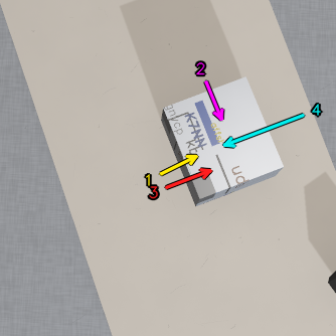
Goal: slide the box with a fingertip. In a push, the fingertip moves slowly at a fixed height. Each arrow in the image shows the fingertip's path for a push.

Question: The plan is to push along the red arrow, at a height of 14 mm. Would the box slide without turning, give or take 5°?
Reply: No

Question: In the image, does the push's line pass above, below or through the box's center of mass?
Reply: Below it

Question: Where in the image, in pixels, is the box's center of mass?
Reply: [220, 142]
